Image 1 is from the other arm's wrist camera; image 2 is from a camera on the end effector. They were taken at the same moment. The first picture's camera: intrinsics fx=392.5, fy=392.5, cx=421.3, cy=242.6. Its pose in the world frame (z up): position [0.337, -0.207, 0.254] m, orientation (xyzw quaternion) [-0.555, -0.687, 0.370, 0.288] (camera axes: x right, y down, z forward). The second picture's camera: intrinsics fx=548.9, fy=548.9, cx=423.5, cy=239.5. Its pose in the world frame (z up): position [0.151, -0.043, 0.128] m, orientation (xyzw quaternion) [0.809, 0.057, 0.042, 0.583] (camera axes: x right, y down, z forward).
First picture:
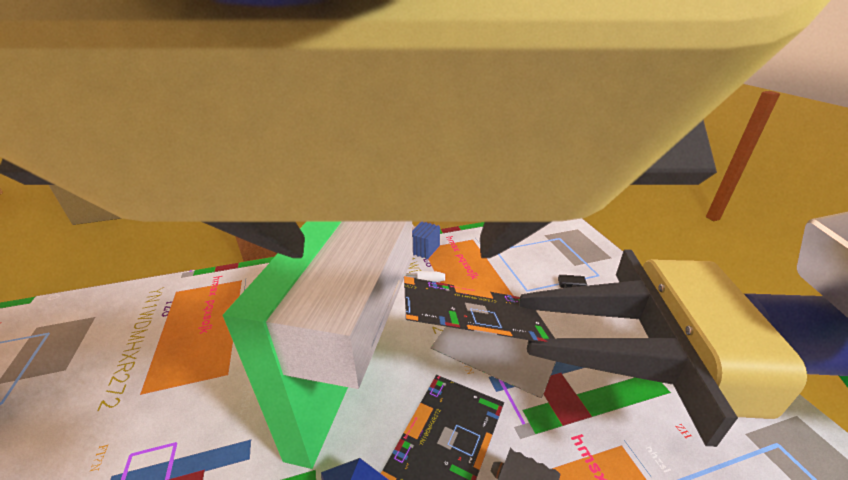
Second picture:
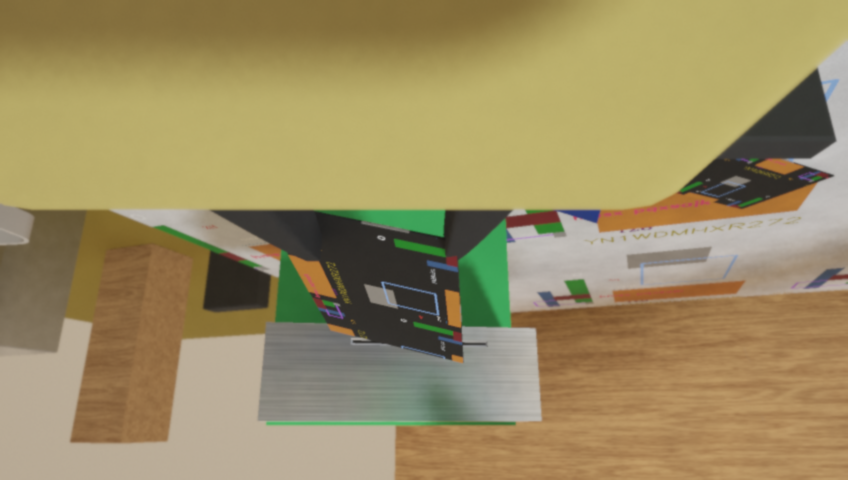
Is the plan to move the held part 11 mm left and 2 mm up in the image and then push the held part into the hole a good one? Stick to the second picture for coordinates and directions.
Not yet. That move goes the wrong way. Tilt the held part's back end 12° right and 14° down in the image, pivoting on its tip. Twist it 17° counterclockwise, as seen from its back end. Shift the held part 11 mm right and 2 mm up in the image. Then slide it straight in.
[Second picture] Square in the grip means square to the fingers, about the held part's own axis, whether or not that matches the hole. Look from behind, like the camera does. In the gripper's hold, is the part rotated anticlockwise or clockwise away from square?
It's rotated clockwise by 16 degrees.
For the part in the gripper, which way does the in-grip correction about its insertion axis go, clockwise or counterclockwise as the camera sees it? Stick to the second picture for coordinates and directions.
counterclockwise
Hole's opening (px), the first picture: [387, 309]
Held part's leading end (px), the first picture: [404, 295]
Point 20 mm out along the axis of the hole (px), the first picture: [421, 314]
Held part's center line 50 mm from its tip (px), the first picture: [485, 309]
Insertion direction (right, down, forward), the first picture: [-0.98, -0.11, 0.19]
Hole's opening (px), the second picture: [420, 342]
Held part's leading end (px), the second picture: [395, 345]
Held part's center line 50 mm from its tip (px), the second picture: [375, 285]
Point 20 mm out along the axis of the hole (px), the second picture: [427, 335]
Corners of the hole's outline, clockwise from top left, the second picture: [355, 339], [483, 342], [483, 345], [355, 343]
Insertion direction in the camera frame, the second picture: [-0.14, 0.31, 0.94]
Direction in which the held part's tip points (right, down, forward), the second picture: [0.08, 0.53, 0.84]
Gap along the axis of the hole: 8 mm
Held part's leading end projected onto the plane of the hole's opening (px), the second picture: [393, 348]
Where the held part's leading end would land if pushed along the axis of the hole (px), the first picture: [392, 293]
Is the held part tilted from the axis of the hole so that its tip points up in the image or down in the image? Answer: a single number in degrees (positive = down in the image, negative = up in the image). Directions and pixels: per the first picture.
-1
